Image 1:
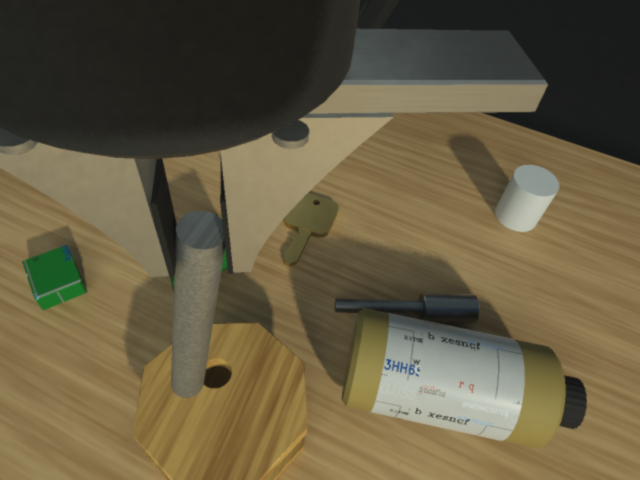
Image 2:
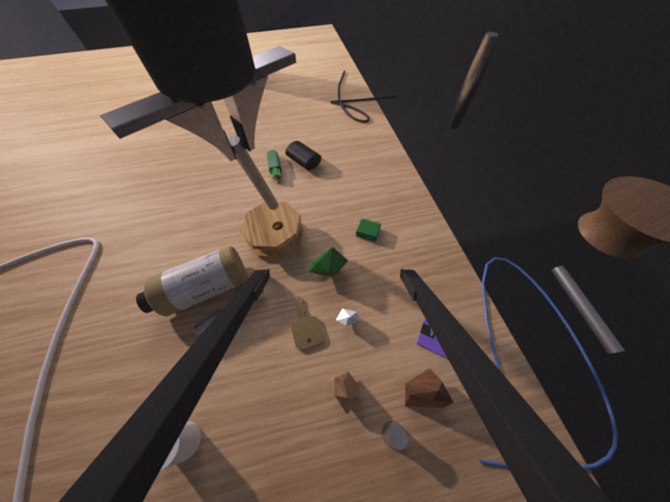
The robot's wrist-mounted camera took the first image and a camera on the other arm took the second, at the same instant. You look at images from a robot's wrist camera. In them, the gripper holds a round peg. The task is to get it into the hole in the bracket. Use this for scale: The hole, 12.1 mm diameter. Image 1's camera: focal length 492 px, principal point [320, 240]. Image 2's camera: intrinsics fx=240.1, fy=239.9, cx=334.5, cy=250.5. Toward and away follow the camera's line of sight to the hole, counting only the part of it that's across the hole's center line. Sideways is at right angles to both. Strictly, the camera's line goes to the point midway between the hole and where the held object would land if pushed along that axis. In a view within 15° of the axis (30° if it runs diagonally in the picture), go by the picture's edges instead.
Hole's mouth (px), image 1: [215, 373]
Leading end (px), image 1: [187, 382]
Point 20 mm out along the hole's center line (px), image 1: [210, 349]
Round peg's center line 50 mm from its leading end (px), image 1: [194, 304]
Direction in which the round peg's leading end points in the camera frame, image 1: [-0.24, 0.62, 0.75]
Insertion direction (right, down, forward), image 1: [-0.08, 0.63, 0.78]
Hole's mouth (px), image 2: [277, 225]
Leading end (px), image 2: [273, 205]
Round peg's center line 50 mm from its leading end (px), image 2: [251, 171]
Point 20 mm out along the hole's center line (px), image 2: [273, 213]
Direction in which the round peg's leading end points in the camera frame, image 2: [0.14, 0.42, 0.90]
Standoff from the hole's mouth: 17 mm
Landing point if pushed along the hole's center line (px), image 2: [277, 216]
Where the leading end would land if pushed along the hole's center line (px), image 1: [193, 401]
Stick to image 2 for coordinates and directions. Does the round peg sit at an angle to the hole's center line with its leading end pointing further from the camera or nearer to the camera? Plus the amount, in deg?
Further, 3.2°
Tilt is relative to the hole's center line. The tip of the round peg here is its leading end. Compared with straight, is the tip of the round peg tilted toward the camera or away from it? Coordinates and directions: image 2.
The tip is tilted 3.2° away from the camera.
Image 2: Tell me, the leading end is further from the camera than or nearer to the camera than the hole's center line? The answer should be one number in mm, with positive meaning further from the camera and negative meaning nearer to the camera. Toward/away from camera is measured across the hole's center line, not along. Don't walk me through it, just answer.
12
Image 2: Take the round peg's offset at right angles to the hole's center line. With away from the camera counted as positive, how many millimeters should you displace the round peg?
-12 mm
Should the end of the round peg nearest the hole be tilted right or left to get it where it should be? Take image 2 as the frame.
left
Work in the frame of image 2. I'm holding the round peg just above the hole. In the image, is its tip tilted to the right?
Yes
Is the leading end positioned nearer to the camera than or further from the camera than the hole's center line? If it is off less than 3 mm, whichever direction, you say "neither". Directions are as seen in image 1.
Nearer
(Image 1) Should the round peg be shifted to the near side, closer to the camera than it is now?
No
